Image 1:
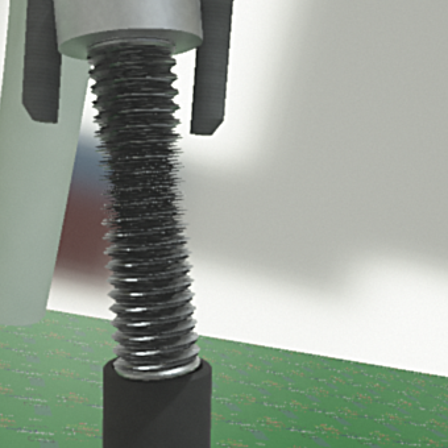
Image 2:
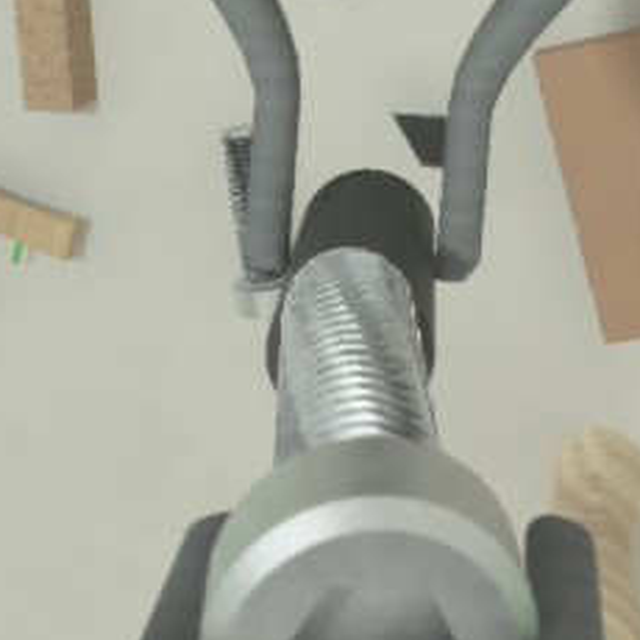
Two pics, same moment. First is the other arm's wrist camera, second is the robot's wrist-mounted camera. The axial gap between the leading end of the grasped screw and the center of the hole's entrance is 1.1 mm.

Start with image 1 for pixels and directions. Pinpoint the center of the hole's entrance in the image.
(157, 364)
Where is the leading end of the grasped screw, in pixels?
(157, 367)
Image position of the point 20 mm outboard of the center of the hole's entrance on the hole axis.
(159, 226)
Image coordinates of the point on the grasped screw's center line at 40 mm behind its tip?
(132, 67)
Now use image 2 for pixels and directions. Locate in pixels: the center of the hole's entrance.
(350, 356)
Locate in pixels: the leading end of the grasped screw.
(347, 306)
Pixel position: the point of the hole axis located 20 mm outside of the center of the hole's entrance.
(333, 468)
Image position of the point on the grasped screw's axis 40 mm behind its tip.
(364, 556)
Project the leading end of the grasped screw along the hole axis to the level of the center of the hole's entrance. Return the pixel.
(348, 302)
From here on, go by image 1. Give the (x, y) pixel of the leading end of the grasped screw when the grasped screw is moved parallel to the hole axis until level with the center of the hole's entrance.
(157, 374)
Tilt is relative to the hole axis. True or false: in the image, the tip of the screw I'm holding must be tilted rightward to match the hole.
False
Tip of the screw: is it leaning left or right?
Right.
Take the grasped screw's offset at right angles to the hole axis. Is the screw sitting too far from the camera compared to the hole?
No
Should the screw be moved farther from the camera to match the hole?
Yes
